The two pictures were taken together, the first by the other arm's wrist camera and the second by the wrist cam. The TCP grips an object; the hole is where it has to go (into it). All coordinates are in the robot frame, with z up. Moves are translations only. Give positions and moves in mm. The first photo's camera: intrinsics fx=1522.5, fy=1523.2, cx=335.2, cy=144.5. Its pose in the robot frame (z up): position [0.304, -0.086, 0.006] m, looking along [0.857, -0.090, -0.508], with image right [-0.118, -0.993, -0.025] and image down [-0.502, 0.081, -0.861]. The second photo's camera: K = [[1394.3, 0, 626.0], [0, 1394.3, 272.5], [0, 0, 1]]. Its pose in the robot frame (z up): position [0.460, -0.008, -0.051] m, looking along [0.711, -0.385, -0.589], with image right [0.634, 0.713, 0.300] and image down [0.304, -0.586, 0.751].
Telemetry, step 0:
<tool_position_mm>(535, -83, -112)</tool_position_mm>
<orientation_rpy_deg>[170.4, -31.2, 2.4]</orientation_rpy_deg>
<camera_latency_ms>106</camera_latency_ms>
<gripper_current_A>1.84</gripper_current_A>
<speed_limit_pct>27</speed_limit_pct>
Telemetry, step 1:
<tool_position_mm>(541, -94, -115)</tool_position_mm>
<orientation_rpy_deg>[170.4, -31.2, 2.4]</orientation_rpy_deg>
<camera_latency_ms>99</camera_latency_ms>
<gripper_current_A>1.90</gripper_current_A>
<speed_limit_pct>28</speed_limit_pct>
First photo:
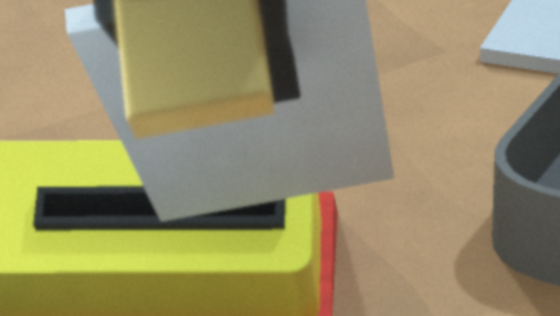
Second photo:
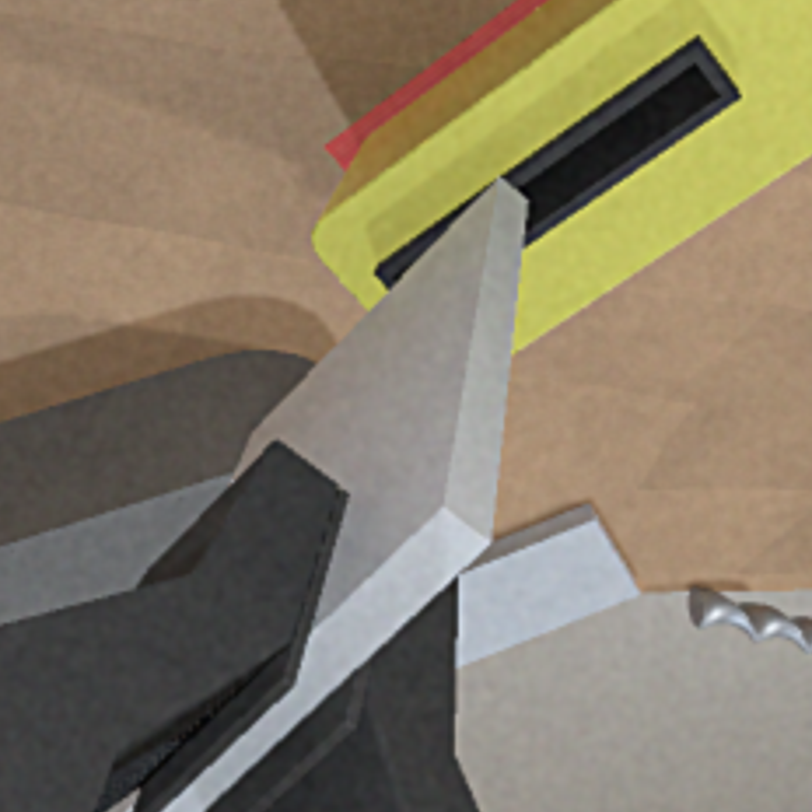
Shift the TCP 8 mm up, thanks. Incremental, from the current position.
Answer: (0, 0, 8)
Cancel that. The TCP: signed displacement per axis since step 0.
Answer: (6, -11, -3)
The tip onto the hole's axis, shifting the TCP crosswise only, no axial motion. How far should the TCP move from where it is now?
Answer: (4, 25, 0)
